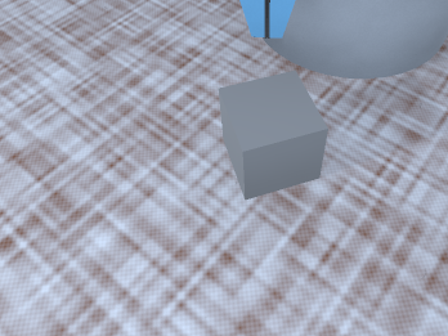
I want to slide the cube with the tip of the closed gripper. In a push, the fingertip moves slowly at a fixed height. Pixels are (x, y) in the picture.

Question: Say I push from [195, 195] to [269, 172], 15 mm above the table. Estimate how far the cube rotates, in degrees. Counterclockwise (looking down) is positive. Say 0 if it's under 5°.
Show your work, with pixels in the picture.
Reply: In the picture, it goes mostly right.
The center of mass is at [270, 134].
The push's line passes below the center of mass.
Pushing right, below the center of mass, turns it counterclockwise.
Answer: 39
